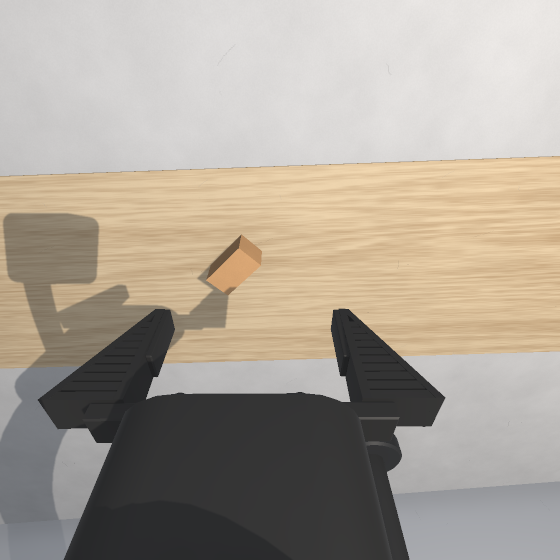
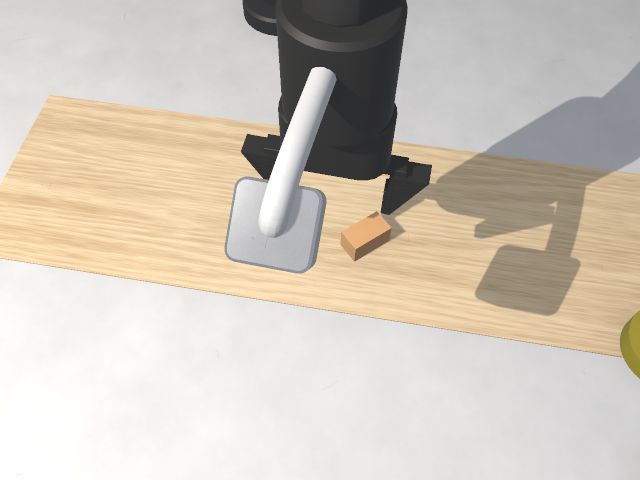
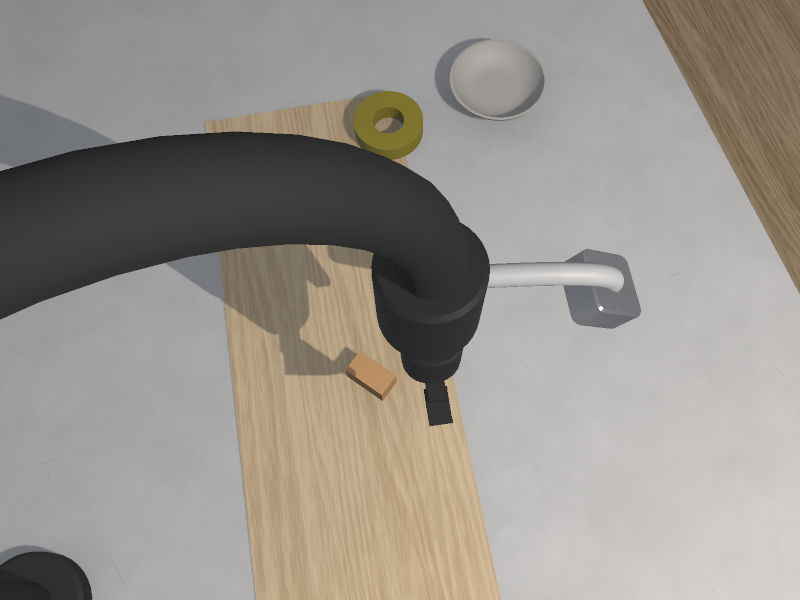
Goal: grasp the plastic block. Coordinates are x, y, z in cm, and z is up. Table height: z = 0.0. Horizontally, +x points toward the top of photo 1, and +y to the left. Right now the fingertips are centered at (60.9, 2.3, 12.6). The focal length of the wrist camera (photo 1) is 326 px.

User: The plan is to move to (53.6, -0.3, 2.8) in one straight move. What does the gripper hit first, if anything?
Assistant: Nothing
